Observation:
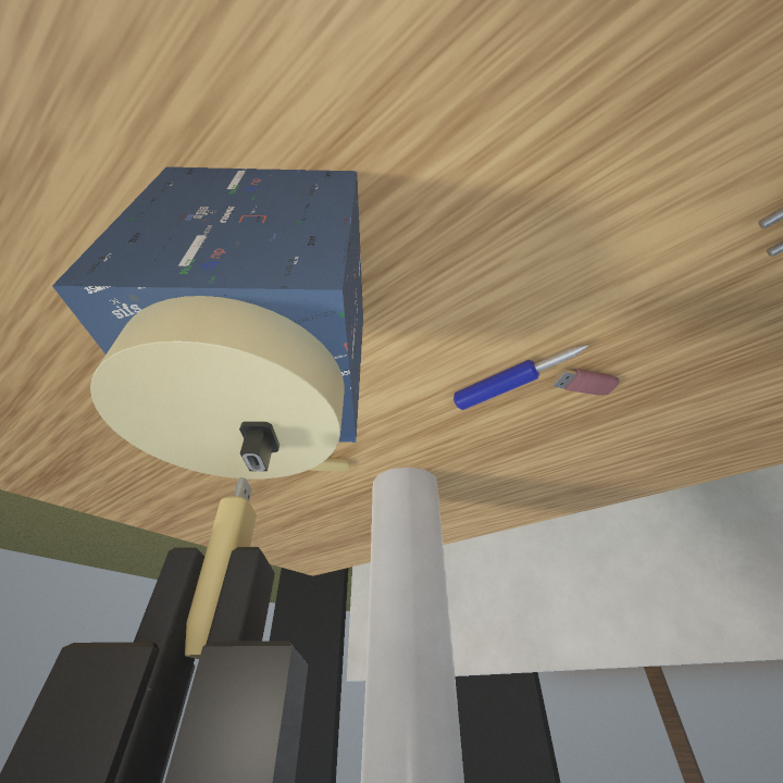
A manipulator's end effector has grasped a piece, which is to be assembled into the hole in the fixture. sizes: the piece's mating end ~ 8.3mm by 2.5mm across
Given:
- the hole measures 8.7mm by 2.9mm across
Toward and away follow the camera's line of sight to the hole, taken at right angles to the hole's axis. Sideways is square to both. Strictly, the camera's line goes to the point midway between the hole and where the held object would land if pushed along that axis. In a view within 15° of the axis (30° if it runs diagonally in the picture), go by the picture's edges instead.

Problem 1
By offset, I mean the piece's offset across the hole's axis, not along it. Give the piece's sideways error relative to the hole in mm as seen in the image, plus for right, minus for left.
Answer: -1.0 mm

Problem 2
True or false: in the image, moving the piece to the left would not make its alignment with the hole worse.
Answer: False

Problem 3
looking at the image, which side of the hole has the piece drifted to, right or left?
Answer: left
